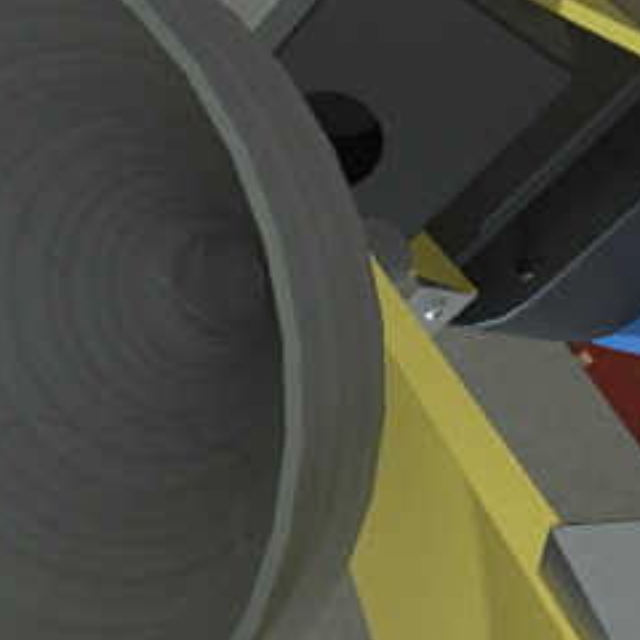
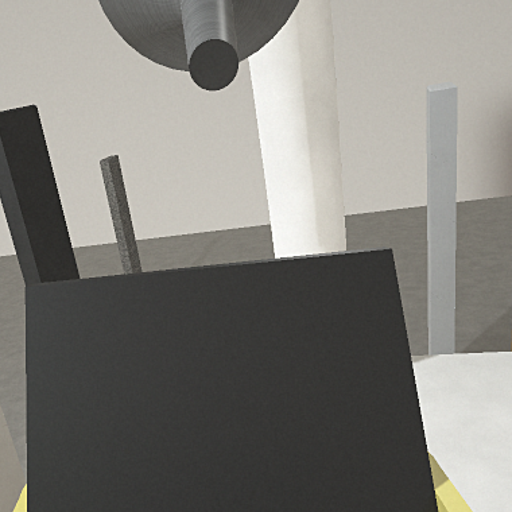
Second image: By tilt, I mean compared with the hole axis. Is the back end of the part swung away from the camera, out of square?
Yes
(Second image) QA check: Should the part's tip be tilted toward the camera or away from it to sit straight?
The tip should be tilted 27° away from the camera.
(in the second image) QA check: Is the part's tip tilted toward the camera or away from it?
The tip is tilted 27° toward the camera.
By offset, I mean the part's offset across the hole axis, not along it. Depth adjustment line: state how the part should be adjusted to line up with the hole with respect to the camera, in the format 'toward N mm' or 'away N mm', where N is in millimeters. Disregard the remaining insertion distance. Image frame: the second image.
away 4.2 mm
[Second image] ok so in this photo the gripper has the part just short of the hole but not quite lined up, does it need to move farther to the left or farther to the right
farther to the left
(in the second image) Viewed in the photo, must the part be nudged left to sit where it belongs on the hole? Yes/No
Yes
